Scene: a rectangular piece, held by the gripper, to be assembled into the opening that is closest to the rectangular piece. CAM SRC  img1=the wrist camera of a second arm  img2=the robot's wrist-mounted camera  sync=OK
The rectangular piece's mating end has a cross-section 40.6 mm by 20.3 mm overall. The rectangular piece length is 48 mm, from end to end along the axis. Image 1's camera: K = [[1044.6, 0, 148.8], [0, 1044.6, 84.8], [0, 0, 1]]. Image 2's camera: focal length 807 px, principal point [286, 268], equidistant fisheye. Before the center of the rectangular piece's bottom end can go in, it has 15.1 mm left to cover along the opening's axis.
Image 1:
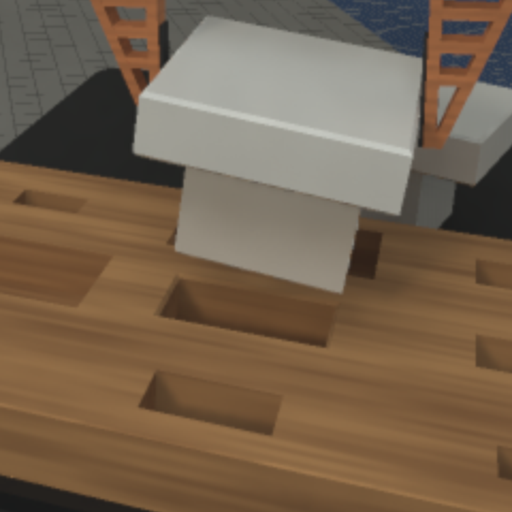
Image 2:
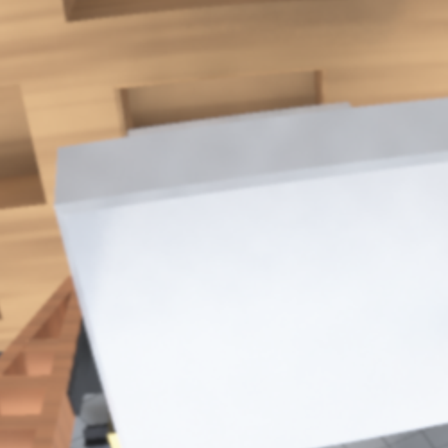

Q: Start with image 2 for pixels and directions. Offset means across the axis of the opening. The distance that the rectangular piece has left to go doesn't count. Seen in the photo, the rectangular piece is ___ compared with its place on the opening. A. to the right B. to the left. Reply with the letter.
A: A
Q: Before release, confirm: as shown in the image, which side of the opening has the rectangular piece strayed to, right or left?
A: Right
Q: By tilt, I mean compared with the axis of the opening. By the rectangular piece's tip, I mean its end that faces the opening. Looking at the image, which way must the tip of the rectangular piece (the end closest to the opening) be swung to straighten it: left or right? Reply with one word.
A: right
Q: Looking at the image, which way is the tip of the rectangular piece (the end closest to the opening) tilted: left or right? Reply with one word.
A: left
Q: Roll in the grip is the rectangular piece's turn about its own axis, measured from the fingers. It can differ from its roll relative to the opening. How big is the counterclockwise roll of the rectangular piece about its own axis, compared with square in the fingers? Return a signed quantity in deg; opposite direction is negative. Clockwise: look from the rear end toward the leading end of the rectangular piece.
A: 0
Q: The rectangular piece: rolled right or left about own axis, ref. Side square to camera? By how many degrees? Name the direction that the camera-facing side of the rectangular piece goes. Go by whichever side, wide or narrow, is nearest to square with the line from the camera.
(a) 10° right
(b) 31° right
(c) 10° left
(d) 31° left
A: a
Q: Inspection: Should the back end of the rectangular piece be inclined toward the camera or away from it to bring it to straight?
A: The back end should be inclined 3° toward the camera.
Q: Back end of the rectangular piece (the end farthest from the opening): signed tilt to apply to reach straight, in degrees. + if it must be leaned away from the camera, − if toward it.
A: -3°
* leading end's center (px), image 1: [264, 254]
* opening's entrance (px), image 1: [248, 308]
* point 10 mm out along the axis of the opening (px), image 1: [251, 272]
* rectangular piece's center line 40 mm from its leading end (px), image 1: [290, 106]
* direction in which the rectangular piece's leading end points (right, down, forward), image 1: [-0.11, 0.91, 0.39]
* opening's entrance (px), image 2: [224, 125]
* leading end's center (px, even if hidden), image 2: [242, 158]
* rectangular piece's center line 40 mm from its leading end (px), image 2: [282, 300]
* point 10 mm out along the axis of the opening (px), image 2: [226, 149]
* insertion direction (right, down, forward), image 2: [-0.10, -0.61, 0.79]
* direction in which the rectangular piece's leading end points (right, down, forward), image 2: [-0.19, -0.64, 0.74]
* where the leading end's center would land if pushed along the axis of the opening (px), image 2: [237, 121]
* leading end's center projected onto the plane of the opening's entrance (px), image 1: [259, 308]
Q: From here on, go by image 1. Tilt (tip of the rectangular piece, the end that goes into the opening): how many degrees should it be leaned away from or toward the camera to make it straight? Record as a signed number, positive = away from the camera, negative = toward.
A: -4°
